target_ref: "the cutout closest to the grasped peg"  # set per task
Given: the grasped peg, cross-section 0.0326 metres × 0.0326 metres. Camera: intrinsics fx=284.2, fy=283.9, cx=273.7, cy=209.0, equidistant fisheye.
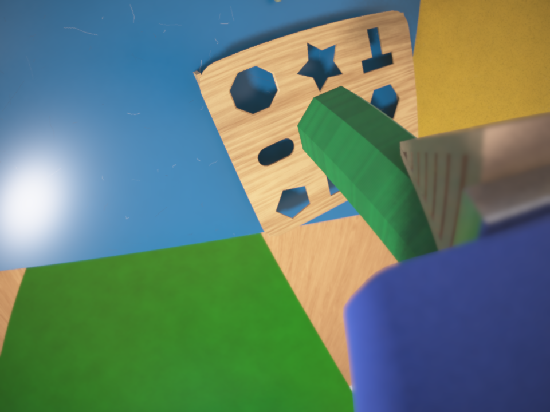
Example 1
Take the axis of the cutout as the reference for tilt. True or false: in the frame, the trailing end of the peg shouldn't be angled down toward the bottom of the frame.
True
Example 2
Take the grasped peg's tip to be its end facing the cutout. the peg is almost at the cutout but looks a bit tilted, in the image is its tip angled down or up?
its tip is angled up.
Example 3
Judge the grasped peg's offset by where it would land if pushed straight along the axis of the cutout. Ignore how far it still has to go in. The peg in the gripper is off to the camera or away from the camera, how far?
Away from the camera, 4.0 mm.
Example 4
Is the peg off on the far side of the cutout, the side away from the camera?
Yes
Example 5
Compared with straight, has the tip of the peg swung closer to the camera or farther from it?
closer
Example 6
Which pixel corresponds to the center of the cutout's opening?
[254, 90]
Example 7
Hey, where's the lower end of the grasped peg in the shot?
[330, 121]
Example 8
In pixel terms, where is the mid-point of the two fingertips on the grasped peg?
[414, 198]
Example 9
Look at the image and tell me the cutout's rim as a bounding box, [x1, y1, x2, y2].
[231, 66, 277, 113]
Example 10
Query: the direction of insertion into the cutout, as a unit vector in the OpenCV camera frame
[-0.36, -0.52, 0.77]
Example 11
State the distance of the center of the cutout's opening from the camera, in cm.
20.8 cm
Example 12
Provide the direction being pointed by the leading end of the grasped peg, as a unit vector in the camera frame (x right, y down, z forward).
[-0.41, -0.67, 0.62]
